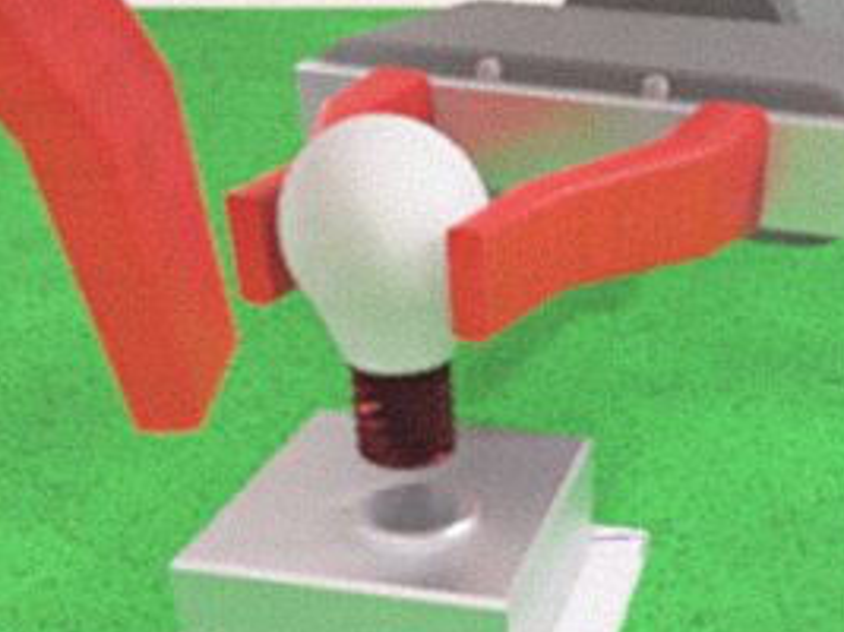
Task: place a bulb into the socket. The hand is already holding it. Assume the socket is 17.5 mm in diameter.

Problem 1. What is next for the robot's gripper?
It's lined up and straight, so slide it straight in.
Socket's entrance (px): (413, 507)
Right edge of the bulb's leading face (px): (454, 447)
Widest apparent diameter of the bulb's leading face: 94 px
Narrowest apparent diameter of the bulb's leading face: 40 px
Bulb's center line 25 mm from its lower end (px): (393, 302)
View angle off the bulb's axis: 65 degrees
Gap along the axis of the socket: 11 mm
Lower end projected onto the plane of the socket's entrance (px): (412, 506)
